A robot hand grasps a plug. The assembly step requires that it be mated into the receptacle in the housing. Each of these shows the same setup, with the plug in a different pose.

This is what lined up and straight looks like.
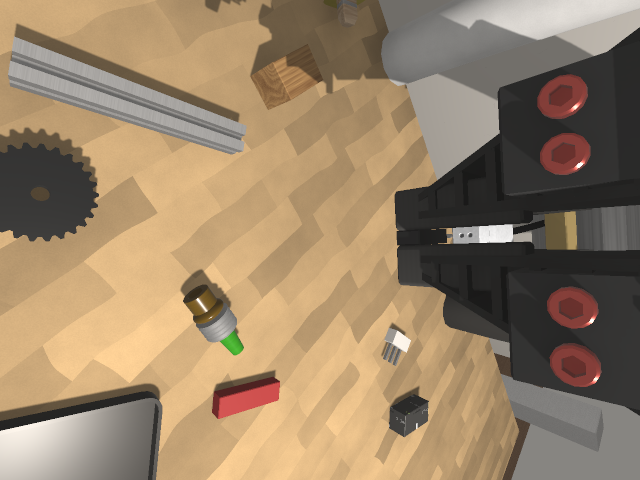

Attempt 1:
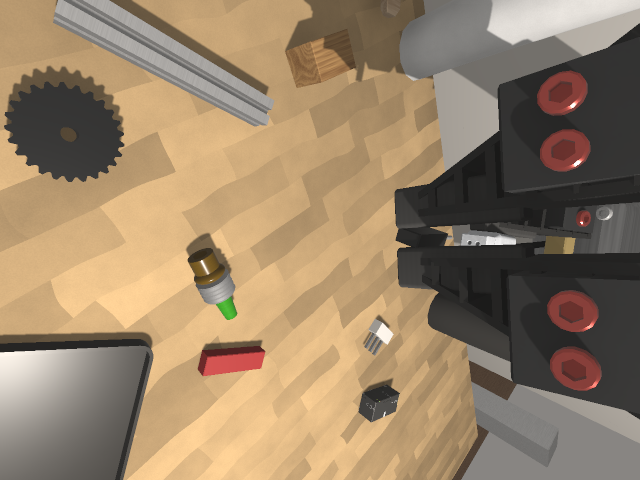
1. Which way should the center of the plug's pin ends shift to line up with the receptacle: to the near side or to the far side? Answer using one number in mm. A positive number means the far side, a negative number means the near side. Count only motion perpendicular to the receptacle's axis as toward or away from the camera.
1
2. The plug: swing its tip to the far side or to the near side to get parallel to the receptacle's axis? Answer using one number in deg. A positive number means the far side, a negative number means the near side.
0
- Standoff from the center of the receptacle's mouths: 24 mm

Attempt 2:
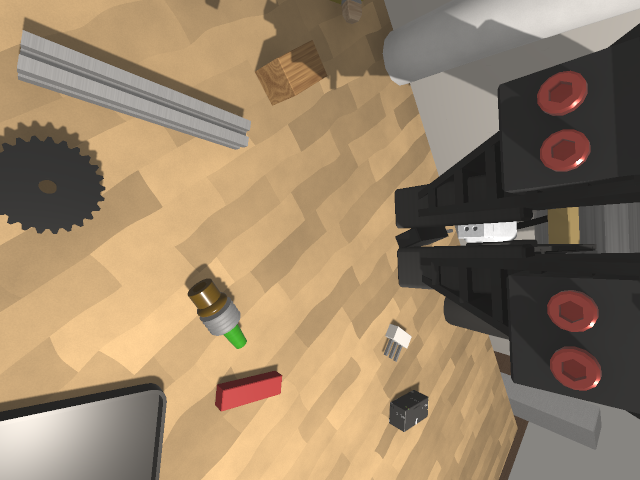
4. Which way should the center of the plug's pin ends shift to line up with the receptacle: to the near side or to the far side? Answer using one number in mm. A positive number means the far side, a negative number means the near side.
0
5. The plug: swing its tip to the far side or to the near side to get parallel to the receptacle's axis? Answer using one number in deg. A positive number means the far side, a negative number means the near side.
1
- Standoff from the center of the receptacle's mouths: 16 mm

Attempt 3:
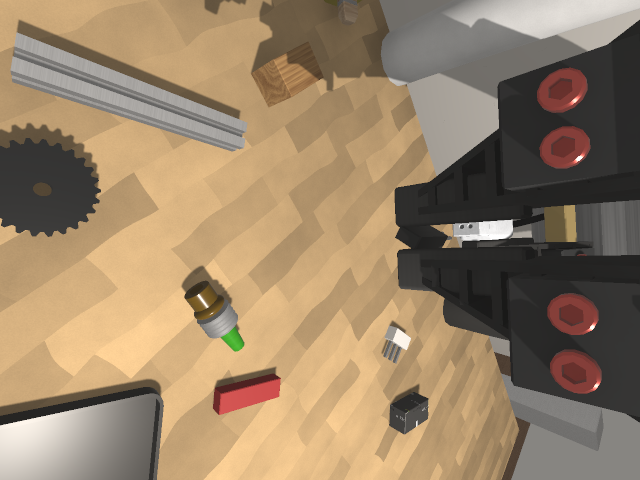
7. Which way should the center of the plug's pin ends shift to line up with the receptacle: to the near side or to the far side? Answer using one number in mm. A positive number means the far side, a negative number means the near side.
0
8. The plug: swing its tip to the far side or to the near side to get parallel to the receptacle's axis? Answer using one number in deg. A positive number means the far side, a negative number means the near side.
0
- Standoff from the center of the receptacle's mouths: 14 mm

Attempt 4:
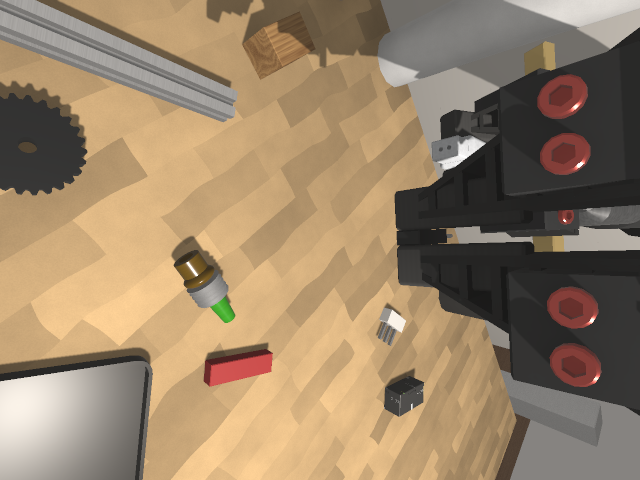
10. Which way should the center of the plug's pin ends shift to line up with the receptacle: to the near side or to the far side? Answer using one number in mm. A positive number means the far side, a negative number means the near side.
11
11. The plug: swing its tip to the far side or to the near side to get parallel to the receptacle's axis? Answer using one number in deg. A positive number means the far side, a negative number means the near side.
0
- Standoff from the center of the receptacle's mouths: 9 mm

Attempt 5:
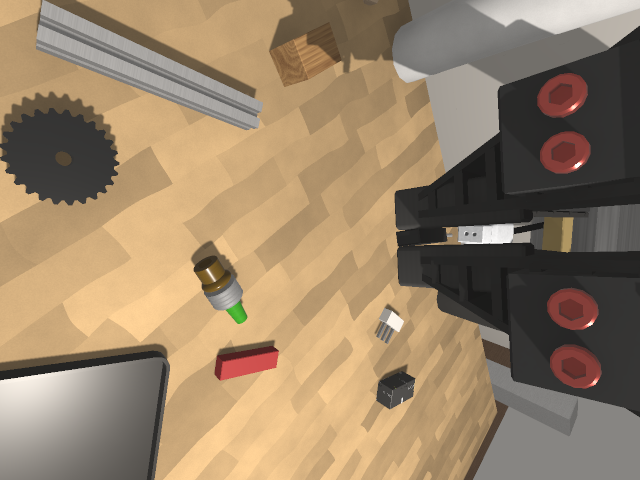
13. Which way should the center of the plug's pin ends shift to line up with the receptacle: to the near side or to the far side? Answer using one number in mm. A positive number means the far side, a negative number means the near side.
3
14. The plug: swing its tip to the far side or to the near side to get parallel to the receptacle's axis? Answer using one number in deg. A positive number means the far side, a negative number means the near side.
0
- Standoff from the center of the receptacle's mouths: 24 mm

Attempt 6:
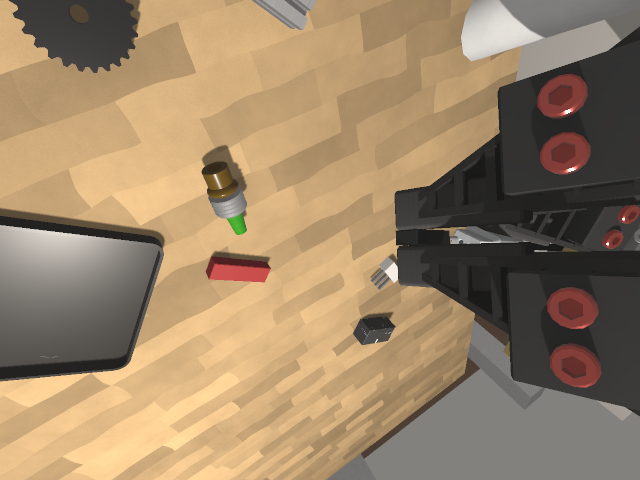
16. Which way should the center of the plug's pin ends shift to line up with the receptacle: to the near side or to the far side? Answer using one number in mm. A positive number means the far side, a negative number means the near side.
1
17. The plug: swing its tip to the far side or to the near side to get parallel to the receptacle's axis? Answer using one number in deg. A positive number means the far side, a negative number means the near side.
1
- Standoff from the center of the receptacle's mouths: 8 mm

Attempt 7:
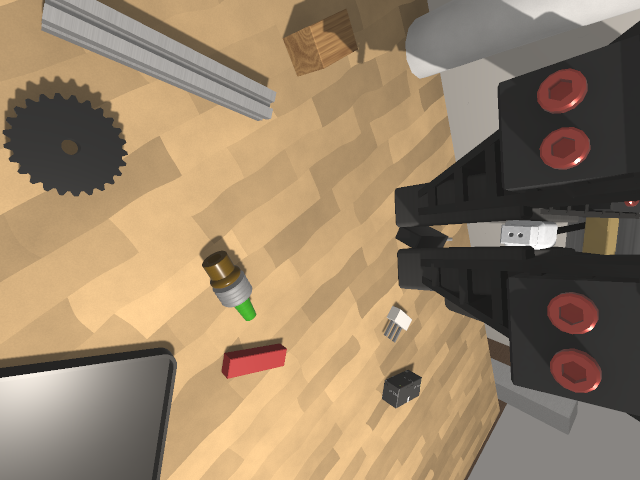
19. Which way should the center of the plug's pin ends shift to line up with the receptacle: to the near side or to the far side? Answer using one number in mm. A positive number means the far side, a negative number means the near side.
-10
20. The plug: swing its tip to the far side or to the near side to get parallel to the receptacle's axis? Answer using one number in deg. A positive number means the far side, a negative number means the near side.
0
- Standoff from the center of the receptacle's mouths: 25 mm
